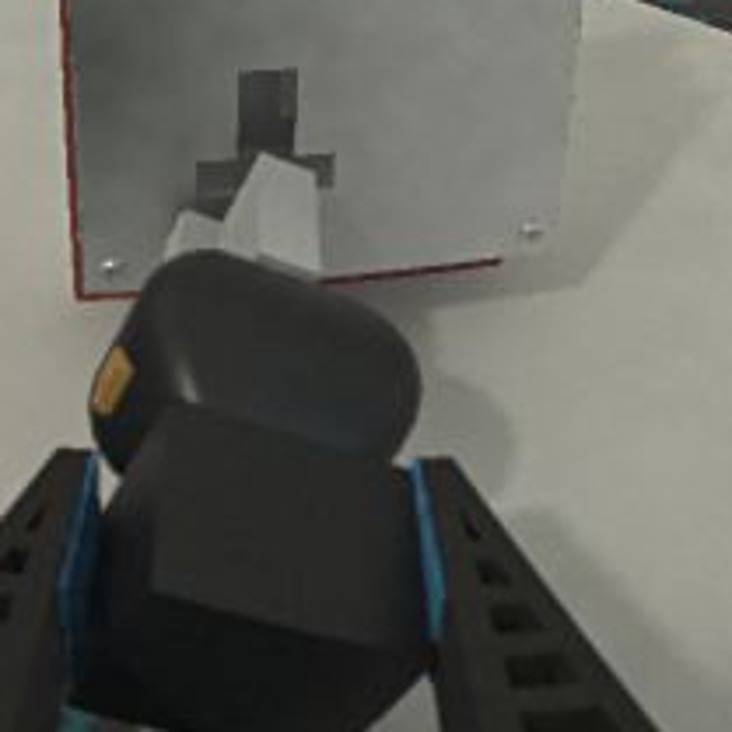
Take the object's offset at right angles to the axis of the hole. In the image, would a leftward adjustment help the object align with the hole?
No
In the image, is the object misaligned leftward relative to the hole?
Yes
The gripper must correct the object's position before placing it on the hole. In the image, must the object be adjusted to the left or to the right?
To the right
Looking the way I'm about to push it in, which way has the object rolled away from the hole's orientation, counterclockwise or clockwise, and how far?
Clockwise, 23°.
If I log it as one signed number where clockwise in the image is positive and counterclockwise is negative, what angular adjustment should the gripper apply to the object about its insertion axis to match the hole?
-23°
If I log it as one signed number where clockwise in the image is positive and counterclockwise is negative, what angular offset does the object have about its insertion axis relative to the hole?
23°
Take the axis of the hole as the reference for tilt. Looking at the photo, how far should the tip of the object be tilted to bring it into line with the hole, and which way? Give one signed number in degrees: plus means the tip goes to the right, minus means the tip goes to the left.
-10°
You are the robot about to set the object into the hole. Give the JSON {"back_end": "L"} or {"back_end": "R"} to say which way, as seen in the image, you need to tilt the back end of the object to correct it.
{"back_end": "R"}
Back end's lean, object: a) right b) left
b
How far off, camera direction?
11.5 mm too far from the camera.
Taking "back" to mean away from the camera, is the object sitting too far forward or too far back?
too far back
